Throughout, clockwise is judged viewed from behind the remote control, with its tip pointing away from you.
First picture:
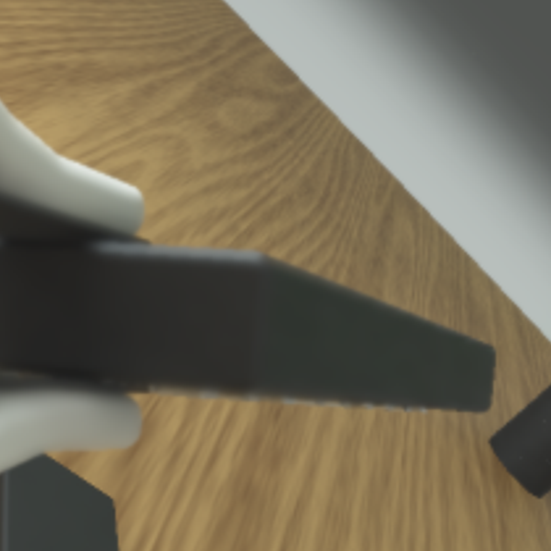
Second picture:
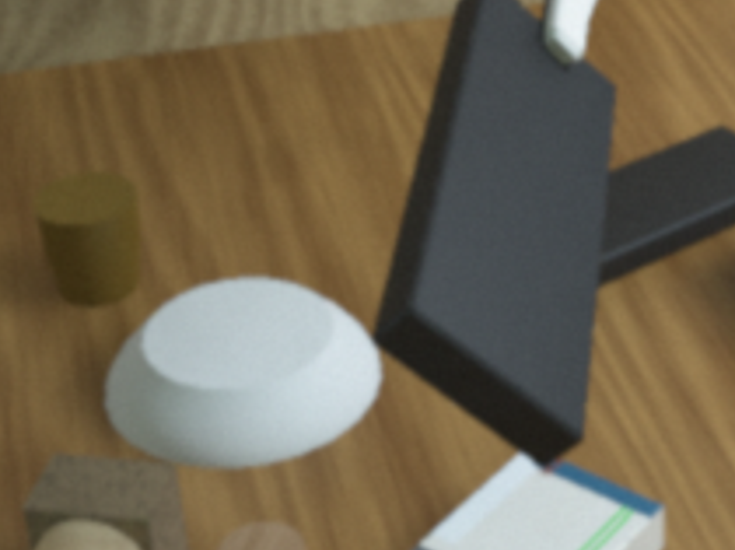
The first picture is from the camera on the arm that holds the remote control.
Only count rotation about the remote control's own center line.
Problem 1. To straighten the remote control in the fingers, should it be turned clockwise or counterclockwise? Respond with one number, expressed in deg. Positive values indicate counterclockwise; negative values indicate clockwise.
5.6
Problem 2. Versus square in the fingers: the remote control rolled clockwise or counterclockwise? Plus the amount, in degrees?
clockwise, 5.6°
